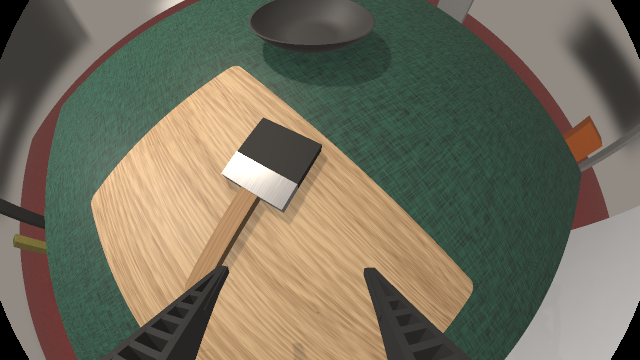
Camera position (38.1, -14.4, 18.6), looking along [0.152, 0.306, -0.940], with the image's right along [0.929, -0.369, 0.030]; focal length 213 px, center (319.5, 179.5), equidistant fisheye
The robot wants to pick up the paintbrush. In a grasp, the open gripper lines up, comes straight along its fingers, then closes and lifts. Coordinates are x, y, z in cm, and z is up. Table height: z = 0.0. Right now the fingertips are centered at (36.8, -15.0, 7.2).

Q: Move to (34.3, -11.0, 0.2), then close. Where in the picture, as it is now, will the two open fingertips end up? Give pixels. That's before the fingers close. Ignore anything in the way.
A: (220, 230) and (299, 233)

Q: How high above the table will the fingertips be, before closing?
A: 0.2 cm

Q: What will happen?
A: A finger hits the paintbrush on the way in.
